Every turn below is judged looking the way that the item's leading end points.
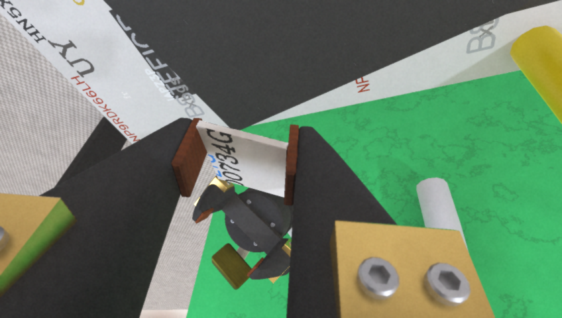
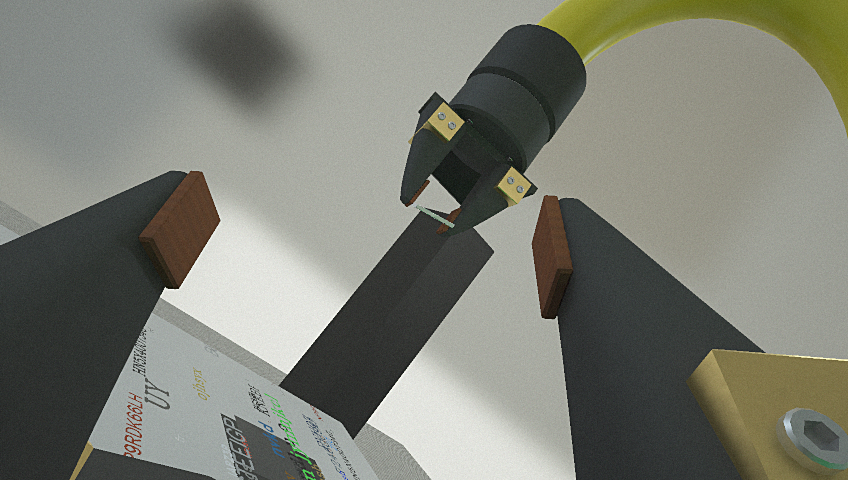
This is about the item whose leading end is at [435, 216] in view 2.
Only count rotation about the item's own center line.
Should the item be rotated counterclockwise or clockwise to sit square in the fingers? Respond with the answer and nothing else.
Counterclockwise
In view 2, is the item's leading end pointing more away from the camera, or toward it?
Toward
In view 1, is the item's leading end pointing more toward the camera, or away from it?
Away
